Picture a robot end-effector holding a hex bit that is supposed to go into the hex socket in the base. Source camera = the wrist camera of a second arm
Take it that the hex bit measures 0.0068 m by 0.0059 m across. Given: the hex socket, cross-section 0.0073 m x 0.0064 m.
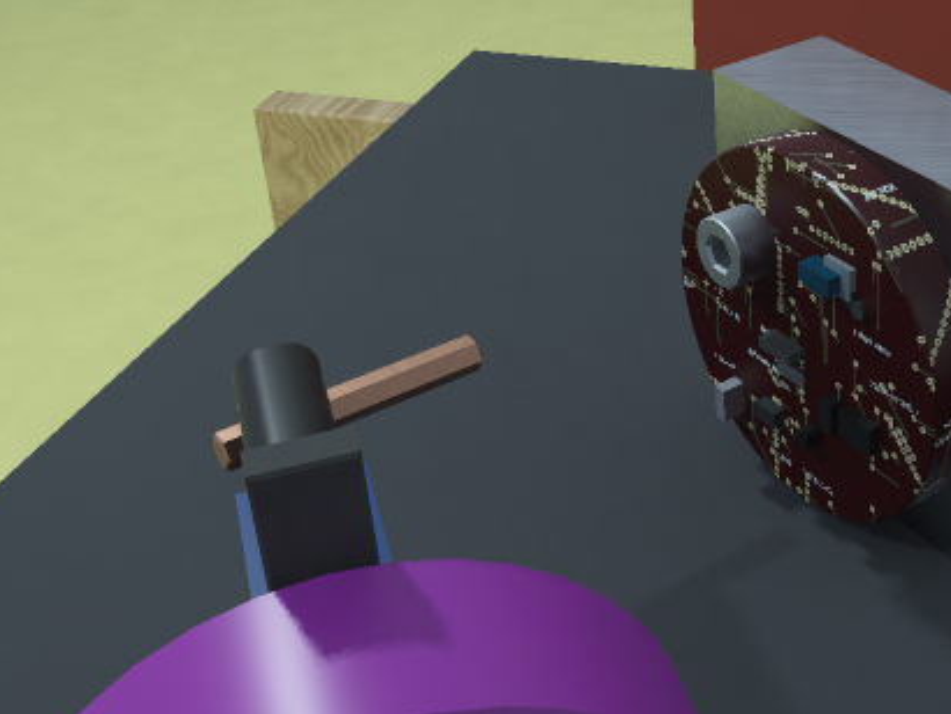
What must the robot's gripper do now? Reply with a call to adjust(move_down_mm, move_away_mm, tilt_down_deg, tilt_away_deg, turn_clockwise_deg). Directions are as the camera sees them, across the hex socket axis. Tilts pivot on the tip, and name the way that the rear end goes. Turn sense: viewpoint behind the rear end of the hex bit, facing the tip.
adjust(-0.1, 0.1, 0, 0, 0)

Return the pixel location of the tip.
(475, 351)

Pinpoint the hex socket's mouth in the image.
(718, 254)

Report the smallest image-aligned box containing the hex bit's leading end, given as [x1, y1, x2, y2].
[467, 337, 482, 366]

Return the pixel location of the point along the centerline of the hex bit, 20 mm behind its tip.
(371, 393)

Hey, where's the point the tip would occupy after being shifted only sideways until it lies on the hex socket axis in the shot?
(474, 351)

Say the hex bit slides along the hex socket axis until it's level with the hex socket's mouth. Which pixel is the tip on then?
(718, 254)

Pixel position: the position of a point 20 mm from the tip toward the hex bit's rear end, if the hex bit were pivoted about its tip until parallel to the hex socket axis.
(371, 393)
